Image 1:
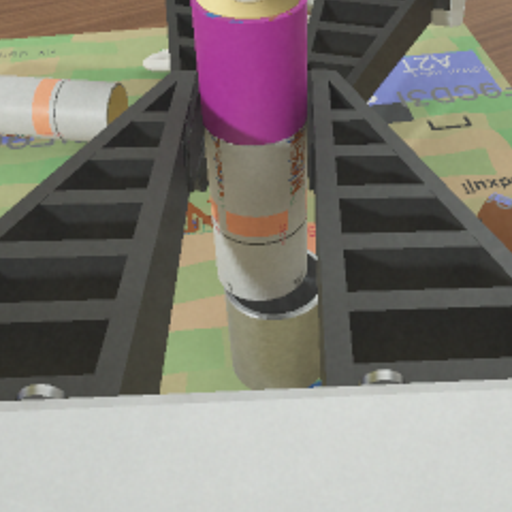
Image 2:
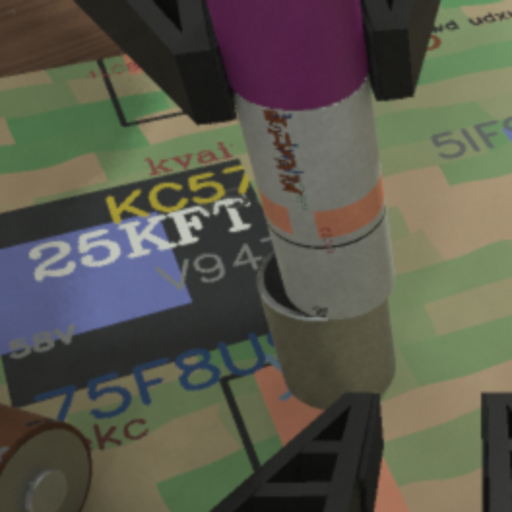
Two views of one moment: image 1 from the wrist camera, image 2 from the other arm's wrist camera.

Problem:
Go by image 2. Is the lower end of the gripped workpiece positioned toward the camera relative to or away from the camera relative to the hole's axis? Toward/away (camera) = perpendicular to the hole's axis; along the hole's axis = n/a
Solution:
Toward
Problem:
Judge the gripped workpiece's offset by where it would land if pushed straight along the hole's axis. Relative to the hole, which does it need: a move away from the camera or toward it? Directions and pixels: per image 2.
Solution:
away
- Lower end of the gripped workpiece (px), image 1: [262, 268]
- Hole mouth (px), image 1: [276, 278]
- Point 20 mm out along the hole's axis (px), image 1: [273, 213]
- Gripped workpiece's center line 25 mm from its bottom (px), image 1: [258, 186]
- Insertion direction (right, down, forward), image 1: [-0.04, 0.82, 0.57]
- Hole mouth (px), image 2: [320, 273]
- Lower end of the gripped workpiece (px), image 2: [340, 281]
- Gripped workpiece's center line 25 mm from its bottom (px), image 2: [318, 172]
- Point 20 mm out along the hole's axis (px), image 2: [303, 188]
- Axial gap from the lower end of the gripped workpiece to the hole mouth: 0 mm
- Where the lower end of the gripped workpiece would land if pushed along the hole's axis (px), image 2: [340, 282]
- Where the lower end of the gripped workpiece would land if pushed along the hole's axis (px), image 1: [262, 268]
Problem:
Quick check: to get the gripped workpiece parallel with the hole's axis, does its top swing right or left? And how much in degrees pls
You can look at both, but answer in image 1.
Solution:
1° left
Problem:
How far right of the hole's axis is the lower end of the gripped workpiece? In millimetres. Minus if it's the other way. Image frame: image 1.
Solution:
-3
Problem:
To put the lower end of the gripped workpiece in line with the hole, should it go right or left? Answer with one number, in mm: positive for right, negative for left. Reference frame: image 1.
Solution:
+3
